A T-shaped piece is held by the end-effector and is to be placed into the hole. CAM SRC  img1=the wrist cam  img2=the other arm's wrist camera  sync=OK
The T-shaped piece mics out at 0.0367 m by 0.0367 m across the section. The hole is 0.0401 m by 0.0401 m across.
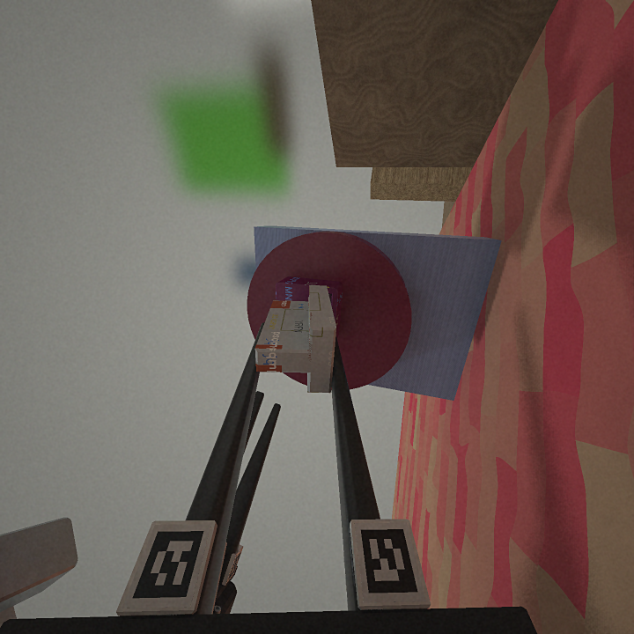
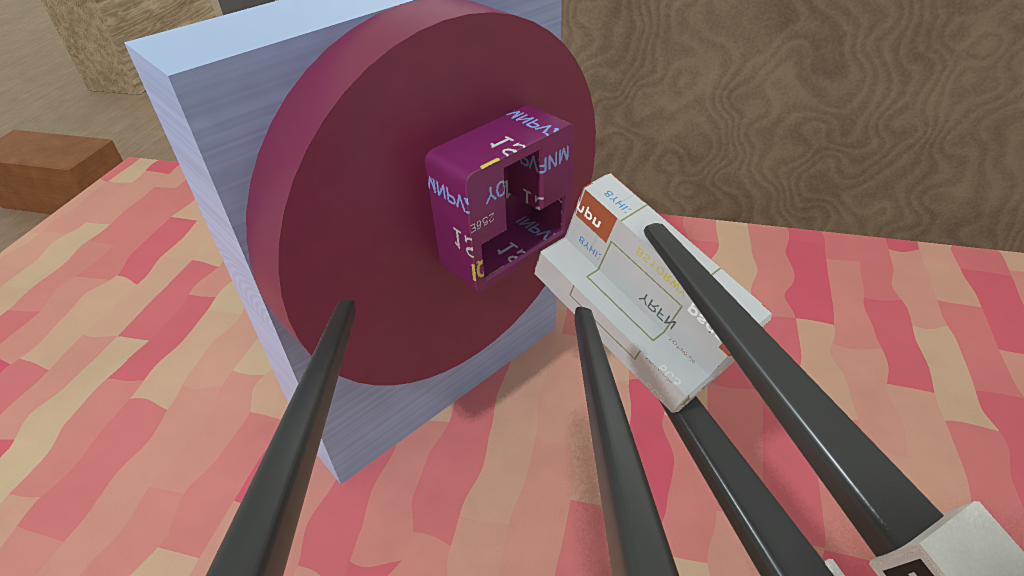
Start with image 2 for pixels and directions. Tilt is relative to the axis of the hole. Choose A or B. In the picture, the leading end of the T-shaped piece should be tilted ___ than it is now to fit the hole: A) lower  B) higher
A

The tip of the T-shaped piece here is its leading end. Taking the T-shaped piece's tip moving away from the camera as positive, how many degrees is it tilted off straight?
-10.9°

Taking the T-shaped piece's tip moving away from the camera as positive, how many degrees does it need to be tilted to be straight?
10.9°

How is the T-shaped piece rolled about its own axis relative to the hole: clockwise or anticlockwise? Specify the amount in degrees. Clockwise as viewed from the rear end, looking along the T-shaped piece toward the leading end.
0.7 deg clockwise

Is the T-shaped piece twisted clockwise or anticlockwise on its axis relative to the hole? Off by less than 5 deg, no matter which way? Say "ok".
ok

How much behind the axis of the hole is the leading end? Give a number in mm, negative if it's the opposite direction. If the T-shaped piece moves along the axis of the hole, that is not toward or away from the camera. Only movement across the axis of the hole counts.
+8
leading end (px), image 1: [299, 309]
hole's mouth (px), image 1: [305, 315]
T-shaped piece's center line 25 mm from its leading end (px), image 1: [298, 323]
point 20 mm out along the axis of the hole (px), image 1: [297, 325]
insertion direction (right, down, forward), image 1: [0.25, -0.35, 0.90]
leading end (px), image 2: [580, 216]
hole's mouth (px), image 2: [525, 210]
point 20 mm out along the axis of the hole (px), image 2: [566, 234]
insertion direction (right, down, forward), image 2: [-0.68, -0.47, 0.56]
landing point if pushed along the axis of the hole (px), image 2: [547, 198]
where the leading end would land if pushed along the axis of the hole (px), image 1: [306, 302]
